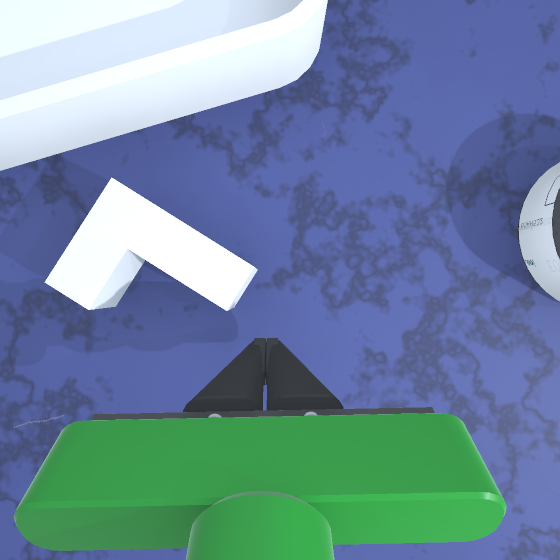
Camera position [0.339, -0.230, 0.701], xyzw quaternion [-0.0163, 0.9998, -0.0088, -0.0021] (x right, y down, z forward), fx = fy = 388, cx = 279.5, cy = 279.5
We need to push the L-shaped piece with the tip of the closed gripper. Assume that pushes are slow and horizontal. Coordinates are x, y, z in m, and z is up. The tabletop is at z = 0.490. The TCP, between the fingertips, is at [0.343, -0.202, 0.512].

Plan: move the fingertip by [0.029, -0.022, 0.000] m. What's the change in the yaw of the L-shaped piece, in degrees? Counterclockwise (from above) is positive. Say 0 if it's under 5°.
0

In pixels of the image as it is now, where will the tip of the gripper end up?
[207, 298]

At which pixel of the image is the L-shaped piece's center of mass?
[154, 253]

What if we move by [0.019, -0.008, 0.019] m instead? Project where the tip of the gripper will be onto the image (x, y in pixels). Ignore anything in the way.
[221, 332]
